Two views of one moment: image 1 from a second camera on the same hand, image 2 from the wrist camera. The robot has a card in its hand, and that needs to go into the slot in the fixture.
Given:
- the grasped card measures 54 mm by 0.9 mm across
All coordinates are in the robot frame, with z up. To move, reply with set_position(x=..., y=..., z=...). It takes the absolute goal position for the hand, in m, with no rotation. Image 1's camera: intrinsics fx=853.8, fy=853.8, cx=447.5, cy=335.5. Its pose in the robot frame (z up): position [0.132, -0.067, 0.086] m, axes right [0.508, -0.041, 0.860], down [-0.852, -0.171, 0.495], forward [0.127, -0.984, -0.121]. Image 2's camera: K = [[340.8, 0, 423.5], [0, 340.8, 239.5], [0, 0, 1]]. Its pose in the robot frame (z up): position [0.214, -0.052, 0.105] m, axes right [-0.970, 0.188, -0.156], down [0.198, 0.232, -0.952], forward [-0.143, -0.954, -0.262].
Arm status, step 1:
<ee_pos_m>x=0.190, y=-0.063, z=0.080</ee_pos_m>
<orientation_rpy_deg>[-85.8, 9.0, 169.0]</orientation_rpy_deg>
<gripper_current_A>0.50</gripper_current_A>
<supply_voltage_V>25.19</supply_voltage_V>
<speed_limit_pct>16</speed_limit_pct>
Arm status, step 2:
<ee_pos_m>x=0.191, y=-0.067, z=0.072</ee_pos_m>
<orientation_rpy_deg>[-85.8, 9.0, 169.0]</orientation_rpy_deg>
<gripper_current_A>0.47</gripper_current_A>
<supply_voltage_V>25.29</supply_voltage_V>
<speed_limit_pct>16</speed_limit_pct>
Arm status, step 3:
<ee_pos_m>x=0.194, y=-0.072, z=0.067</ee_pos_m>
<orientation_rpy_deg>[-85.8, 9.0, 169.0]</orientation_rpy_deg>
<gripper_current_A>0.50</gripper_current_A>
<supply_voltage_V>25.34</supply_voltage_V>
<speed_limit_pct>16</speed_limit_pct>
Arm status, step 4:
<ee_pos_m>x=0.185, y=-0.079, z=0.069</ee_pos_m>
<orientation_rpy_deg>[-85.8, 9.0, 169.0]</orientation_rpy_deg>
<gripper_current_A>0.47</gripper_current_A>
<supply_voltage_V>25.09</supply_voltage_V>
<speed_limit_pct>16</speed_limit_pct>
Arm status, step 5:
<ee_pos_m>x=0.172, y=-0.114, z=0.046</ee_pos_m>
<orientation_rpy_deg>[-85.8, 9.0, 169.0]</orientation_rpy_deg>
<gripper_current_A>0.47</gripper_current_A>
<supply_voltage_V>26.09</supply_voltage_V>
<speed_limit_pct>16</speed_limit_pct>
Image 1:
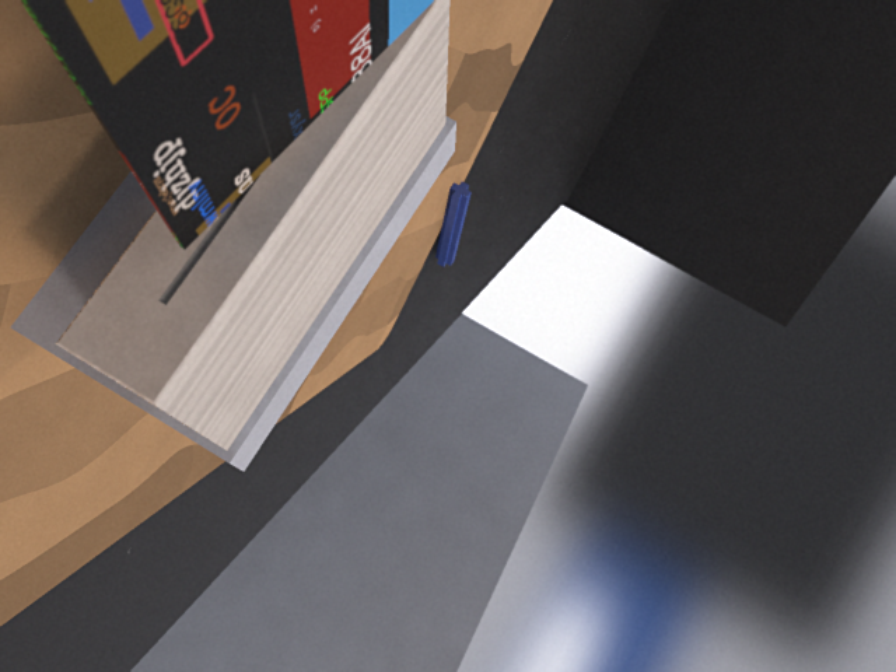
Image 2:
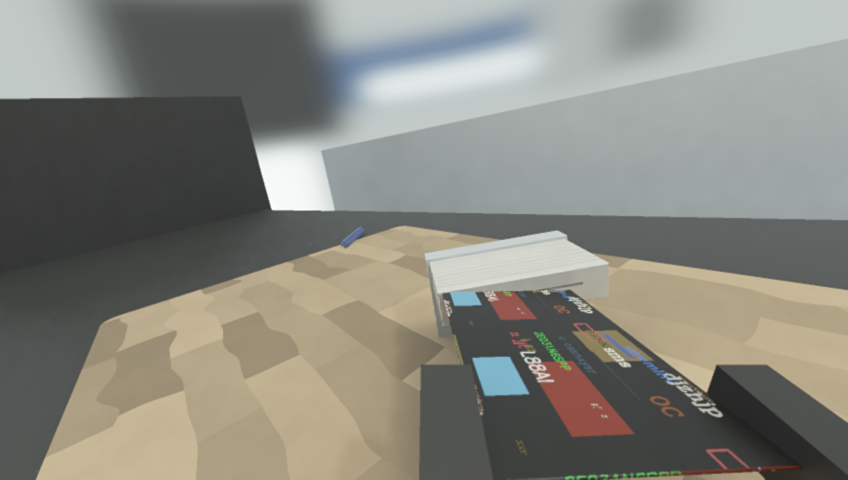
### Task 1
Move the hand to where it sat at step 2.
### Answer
set_position(x=0.191, y=-0.067, z=0.072)
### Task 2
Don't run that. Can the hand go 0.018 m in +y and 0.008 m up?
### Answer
set_position(x=0.172, y=-0.096, z=0.054)
